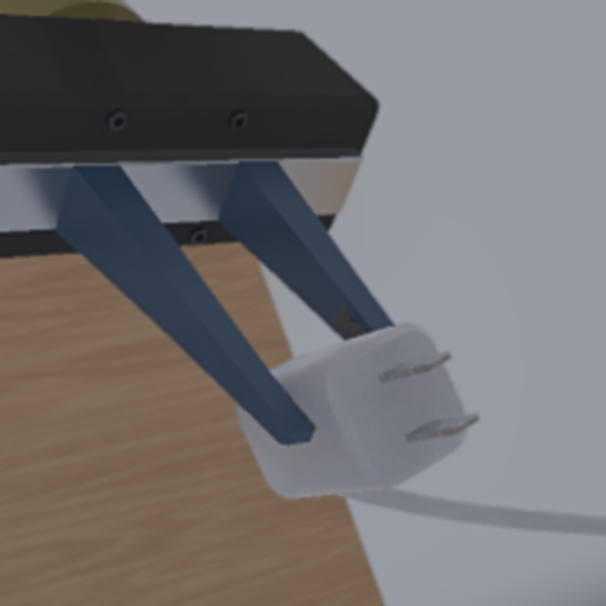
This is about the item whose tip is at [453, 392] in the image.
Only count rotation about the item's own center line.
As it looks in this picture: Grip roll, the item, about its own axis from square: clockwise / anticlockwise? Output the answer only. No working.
Anticlockwise
